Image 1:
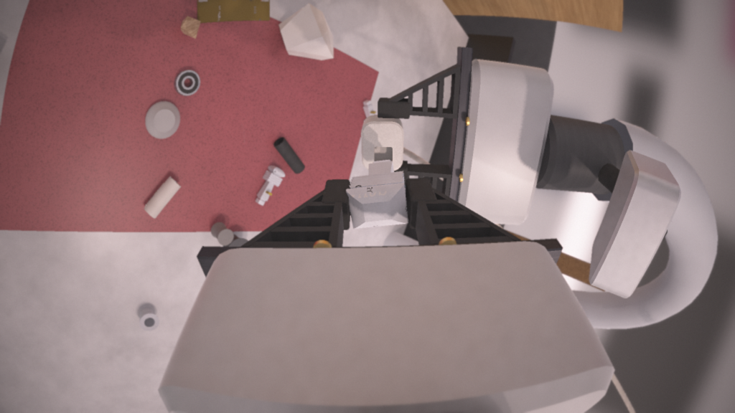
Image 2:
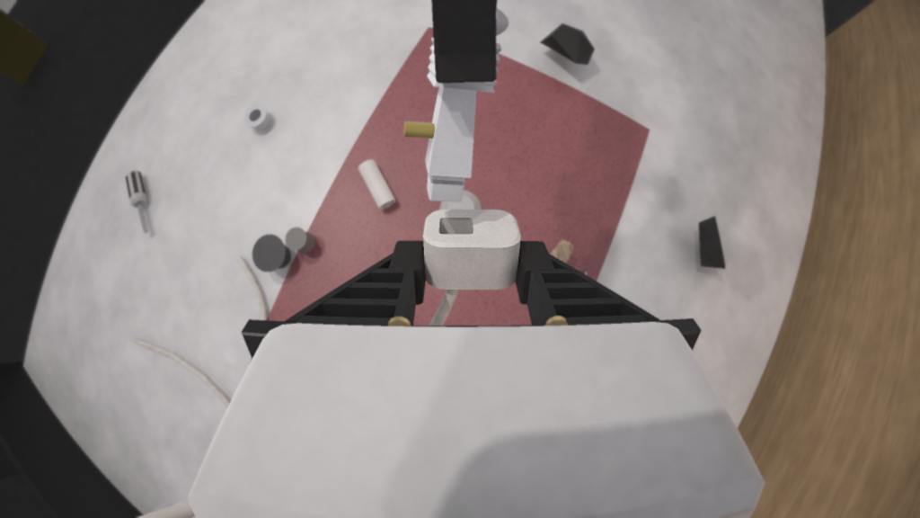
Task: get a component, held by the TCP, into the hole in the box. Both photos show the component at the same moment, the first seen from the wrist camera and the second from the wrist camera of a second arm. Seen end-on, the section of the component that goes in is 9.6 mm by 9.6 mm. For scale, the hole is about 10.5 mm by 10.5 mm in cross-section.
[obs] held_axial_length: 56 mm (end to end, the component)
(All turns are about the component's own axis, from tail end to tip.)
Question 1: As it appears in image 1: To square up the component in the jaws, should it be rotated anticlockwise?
no
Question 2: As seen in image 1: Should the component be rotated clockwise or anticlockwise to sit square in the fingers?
clockwise
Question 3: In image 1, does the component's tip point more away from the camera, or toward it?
away
